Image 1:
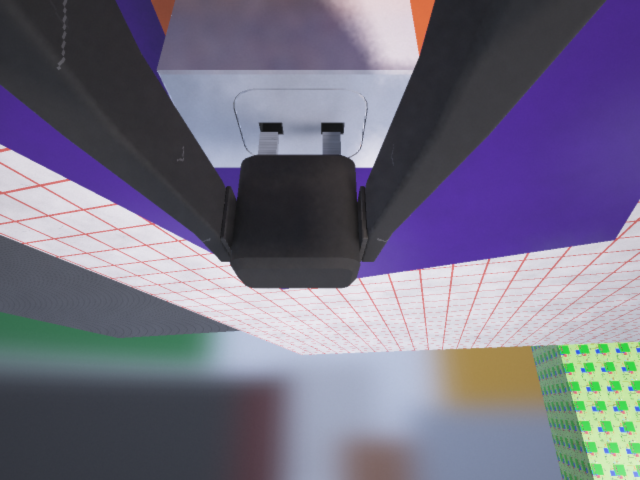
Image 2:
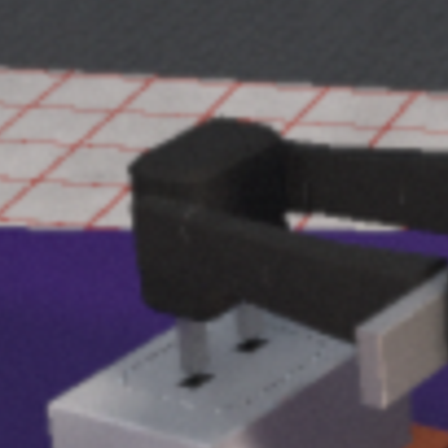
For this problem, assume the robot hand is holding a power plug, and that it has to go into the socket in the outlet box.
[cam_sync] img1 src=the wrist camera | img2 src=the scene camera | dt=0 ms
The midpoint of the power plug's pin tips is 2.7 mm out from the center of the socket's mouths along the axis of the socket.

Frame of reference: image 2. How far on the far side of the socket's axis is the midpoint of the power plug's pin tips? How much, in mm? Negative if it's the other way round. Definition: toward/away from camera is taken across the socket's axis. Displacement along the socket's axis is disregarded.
0.4

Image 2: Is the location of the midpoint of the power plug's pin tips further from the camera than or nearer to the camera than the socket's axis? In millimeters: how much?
Further, 0.4 mm

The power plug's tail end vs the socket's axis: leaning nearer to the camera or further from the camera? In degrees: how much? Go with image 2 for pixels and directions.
0 deg

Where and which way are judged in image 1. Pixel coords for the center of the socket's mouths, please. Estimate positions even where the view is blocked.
[301, 128]

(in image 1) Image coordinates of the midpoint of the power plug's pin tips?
[300, 134]

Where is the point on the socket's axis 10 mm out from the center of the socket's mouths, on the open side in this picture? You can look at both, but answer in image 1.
[301, 151]

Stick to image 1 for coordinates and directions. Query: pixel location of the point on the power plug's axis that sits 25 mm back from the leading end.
[298, 194]

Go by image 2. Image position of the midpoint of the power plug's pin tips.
[224, 351]

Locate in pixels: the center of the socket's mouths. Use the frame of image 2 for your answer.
[223, 362]

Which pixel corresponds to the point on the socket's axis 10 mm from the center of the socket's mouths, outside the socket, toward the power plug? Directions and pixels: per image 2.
[220, 325]

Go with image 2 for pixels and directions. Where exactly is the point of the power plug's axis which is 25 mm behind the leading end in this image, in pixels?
[215, 257]

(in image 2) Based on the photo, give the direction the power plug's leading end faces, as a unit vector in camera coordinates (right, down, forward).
[0.06, 0.89, 0.46]

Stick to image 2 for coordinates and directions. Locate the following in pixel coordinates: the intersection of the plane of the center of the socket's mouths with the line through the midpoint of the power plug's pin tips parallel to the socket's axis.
[224, 361]

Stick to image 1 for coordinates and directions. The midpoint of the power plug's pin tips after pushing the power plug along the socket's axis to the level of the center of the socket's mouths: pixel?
[300, 128]

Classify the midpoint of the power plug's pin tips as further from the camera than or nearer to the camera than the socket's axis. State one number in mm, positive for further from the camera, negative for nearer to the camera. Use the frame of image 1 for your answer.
0.1
